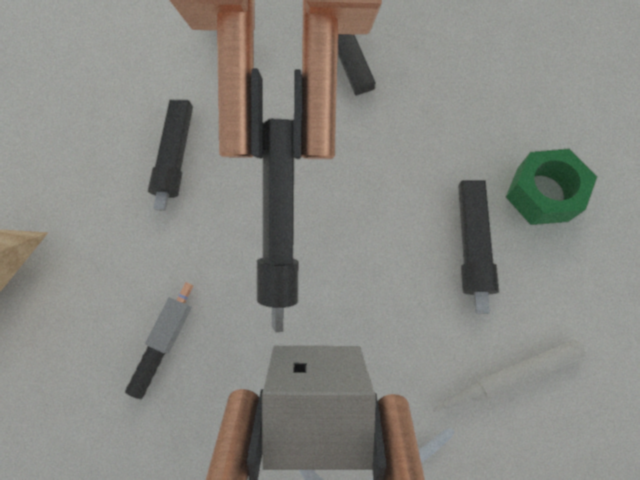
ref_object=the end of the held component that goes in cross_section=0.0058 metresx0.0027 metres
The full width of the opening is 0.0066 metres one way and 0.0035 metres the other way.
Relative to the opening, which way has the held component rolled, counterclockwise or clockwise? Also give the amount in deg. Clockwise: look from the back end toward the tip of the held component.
counterclockwise, 17 degrees
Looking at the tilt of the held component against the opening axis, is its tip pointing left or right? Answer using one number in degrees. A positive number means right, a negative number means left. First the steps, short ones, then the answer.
Tip at (277,329)
50 mm back along its center line: (277,173)
If it were straight, that would be at (277,173)
The difference has a component of 0.0 px left
At about 3.26 px/mm, that's 0.0 / 3.26 = 0.0 mm
Its back end leans asin(0.0 / 50) = 0° that way
=> 0
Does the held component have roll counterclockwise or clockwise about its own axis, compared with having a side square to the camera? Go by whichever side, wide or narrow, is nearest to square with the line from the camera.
counterclockwise
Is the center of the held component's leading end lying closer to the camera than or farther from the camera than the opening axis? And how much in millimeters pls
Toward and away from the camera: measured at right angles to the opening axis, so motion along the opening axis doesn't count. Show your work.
Tip at (277,329), opening at (299,367)
Gap along the axis ≈ 9.3 mm
Pushed straight in, it lands at (277,356)
Its miss has a component of 11.3 px farther from the camera
Scale that way ≈ 1.34 px/mm
Offset = 11.3 / 1.34 = 8.4 mm
=> farther, 8.4 mm
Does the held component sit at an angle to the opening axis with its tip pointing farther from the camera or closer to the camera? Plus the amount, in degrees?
0 degrees
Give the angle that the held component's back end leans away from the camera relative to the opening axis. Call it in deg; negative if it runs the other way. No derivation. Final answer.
0
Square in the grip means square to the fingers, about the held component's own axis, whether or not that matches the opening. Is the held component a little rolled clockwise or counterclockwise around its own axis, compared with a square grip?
counterclockwise
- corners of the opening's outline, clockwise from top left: (294,363), (305,363), (305,372), (293,372)
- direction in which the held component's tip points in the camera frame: [-0.02, 0.99, 0.14]
